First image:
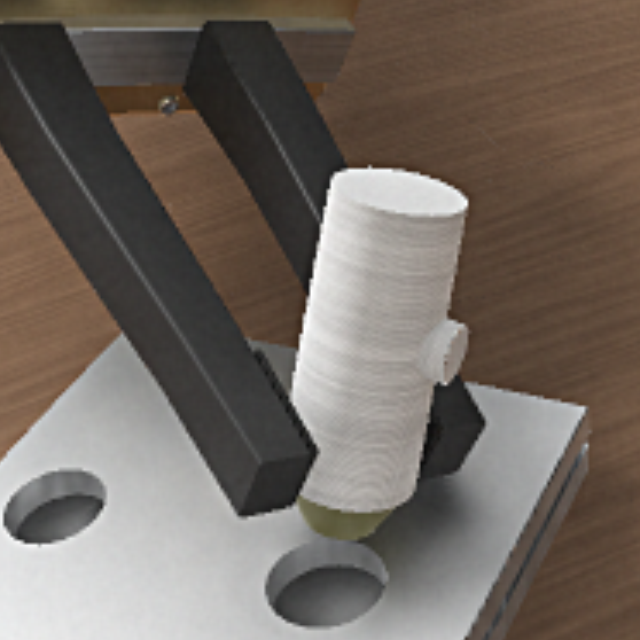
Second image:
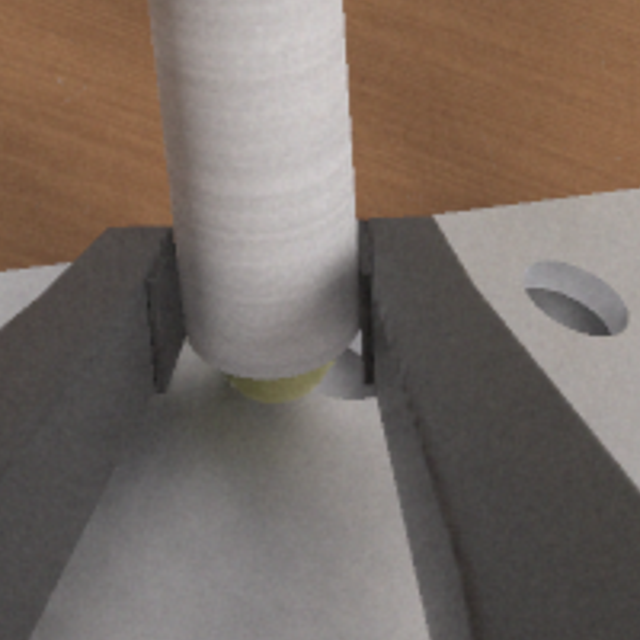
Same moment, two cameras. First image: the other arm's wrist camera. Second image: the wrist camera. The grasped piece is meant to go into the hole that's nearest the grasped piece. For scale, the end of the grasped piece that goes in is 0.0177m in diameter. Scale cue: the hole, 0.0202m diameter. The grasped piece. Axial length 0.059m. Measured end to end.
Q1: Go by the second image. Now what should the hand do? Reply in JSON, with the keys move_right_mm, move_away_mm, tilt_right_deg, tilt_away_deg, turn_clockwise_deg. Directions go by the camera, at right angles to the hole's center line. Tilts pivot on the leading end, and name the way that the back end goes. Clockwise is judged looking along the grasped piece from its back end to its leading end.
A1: {"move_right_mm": 6.4, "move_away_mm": 11.0, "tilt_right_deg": 18, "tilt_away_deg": 5, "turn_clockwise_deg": 0}
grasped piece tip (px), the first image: [339, 518]
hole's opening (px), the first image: [325, 581]
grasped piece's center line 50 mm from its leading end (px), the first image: [389, 245]
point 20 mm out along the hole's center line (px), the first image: [307, 493]
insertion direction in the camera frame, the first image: [0.08, 0.70, 0.71]
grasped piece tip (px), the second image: [278, 369]
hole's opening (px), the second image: [334, 349]
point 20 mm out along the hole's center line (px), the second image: [376, 243]
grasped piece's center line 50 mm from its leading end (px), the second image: [249, 33]
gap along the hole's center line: 2.2 mm
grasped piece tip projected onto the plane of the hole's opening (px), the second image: [274, 381]
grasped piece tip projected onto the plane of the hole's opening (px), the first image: [341, 527]

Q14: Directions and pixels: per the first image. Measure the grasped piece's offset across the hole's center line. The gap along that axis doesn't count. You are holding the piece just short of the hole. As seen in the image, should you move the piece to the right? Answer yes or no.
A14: No

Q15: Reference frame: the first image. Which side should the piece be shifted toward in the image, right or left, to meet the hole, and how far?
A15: Left, 4.3 mm
